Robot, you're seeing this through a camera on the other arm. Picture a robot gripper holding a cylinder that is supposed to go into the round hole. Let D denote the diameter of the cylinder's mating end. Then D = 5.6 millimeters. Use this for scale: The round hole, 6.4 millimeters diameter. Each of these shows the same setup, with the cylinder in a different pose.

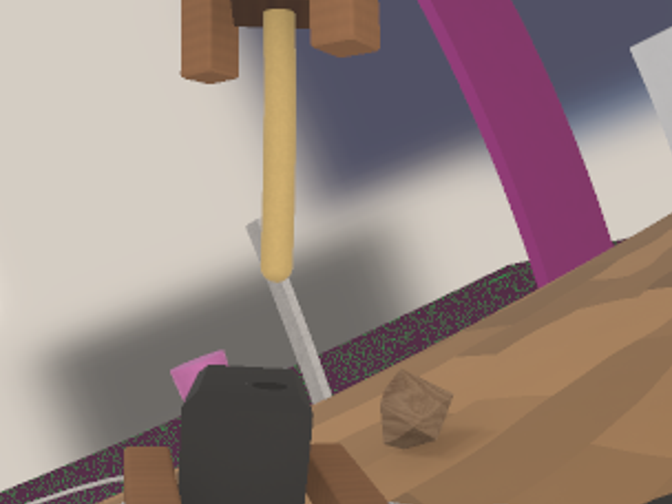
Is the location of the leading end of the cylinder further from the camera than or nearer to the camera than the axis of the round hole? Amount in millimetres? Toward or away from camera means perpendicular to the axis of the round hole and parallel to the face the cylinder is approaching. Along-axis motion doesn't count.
0 mm
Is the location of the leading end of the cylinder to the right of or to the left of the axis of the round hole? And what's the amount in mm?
0 mm
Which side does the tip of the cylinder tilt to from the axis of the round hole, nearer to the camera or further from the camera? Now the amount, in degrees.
0.0°
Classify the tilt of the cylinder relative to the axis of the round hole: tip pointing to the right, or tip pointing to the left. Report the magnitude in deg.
0.0°
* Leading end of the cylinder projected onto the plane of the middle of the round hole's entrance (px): [270, 385]
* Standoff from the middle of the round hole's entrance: 18 mm

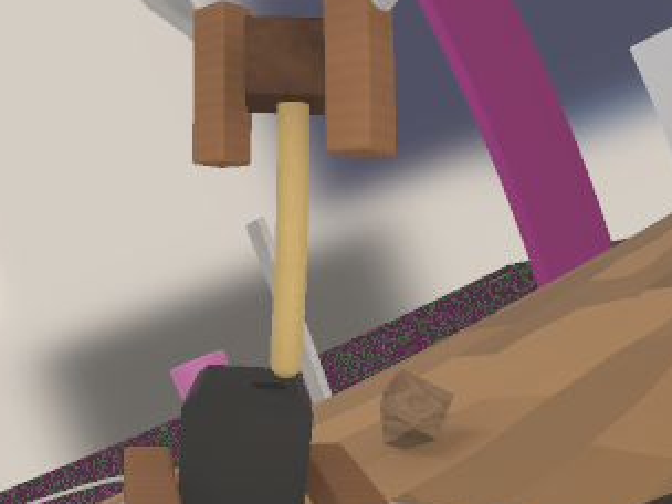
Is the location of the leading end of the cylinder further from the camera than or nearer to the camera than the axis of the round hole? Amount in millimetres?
Further, 1 mm
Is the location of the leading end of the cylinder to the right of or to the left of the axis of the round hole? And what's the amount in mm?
Right, 3 mm
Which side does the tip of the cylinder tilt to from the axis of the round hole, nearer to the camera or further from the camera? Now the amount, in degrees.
Nearer, 0.2°
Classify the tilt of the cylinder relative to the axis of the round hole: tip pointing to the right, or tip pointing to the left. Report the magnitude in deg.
Right, 0.3°
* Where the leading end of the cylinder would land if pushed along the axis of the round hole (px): [284, 385]
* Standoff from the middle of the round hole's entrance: 2 mm

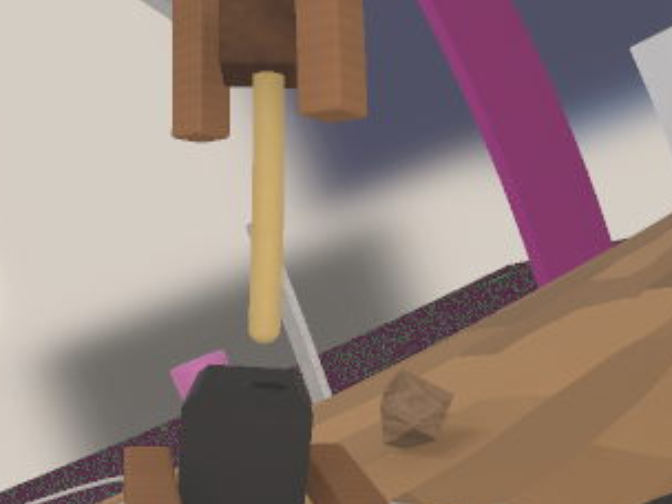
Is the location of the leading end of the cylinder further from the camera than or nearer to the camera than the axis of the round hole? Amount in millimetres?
Further, 2 mm
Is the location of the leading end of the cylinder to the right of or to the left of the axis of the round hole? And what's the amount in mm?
Left, 2 mm
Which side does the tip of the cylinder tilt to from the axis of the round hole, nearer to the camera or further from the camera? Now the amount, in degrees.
Nearer, 1.6°
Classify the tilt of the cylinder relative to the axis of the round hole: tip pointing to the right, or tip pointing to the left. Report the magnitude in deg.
Right, 0.5°
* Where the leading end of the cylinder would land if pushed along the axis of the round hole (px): [261, 383]
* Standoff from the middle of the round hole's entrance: 7 mm

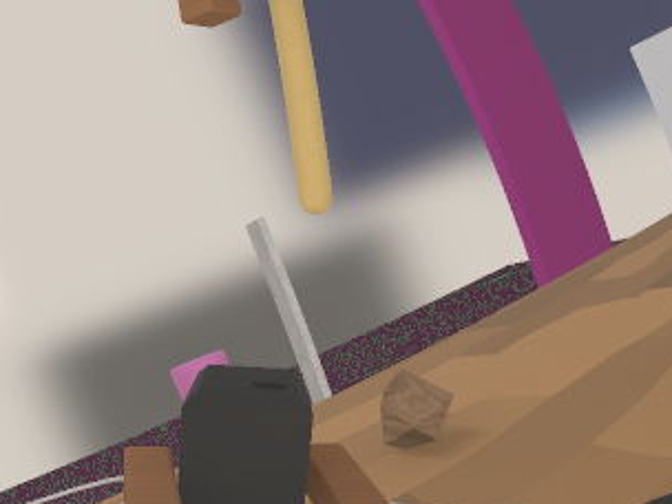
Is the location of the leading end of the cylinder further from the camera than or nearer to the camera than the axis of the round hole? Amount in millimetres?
Nearer, 5 mm
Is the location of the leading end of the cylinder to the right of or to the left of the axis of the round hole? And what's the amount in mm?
Right, 7 mm
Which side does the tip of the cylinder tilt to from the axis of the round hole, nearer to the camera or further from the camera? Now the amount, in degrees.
Further, 2.3°
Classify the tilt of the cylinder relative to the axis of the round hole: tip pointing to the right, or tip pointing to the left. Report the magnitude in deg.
Right, 8.3°
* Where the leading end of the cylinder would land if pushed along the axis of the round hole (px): [307, 394]
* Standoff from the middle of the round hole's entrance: 30 mm
